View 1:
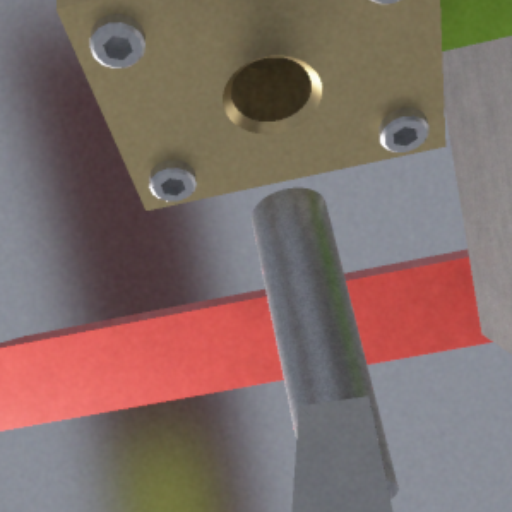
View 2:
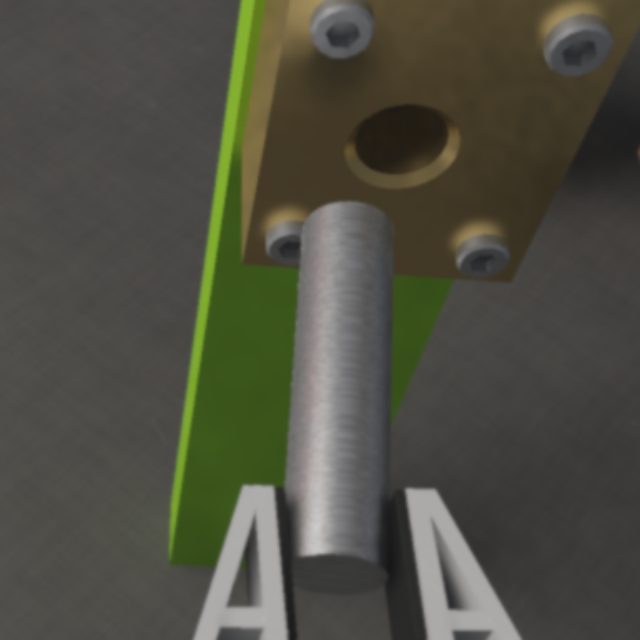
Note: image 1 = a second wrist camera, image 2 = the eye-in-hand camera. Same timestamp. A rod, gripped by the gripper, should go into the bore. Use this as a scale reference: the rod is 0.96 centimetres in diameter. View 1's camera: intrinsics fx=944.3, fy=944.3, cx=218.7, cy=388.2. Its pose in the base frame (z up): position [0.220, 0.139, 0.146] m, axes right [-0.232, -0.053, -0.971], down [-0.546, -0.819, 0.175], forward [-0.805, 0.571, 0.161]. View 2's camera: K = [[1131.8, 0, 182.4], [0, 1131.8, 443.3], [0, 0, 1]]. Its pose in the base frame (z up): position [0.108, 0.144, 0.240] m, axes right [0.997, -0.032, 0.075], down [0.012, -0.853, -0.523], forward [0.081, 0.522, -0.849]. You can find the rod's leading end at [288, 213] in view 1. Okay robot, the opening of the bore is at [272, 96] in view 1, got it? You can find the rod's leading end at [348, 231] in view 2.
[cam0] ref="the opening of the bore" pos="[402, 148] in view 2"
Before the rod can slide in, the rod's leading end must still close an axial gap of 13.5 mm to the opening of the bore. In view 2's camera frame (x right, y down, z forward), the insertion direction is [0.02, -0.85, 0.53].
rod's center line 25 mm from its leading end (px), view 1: [328, 386]
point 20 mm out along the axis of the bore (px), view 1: [288, 215]
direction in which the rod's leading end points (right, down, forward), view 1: [-0.14, -0.87, 0.47]
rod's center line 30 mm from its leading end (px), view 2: [337, 488]
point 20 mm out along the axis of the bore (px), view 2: [417, 287]
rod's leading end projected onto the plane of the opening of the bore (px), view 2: [341, 140]
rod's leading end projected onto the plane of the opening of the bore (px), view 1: [278, 136]
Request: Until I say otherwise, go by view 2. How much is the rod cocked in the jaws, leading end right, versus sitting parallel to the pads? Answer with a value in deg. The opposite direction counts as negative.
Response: 7
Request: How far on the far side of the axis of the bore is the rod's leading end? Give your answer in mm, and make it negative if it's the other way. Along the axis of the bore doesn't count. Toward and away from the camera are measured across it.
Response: -2.4
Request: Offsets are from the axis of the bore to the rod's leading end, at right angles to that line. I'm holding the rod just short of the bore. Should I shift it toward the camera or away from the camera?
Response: I should shift it away from the camera.
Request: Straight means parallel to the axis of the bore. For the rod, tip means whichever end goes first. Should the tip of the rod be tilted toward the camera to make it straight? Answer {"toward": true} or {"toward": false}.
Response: {"toward": false}
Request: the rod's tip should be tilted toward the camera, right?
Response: no
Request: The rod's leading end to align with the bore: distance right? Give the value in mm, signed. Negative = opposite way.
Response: 6.5
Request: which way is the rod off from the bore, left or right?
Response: left
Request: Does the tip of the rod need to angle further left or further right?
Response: Further left
